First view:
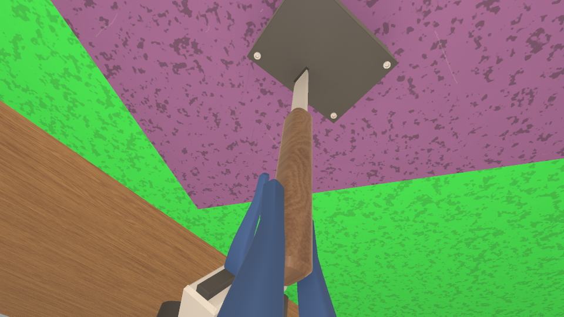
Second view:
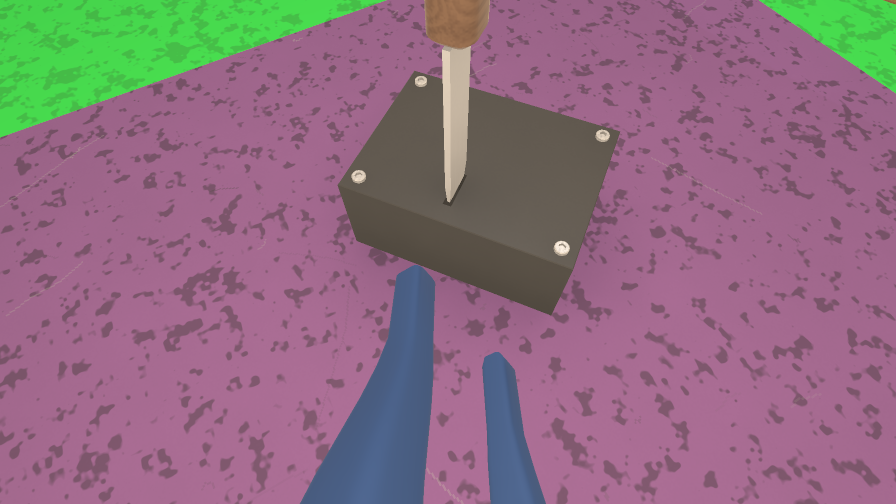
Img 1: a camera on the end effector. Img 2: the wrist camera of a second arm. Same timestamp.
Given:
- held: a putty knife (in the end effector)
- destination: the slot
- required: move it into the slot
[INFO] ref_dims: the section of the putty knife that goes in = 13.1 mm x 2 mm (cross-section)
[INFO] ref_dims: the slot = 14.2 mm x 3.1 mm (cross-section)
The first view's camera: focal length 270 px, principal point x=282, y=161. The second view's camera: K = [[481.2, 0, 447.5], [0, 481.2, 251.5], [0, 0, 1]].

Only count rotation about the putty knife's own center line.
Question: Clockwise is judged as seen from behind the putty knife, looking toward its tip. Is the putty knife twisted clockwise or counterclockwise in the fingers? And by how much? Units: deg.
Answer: counterclockwise, 18 degrees
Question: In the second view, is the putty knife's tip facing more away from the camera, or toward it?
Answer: away
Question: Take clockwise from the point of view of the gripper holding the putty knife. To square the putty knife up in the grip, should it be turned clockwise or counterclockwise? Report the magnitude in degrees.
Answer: clockwise, 18 degrees
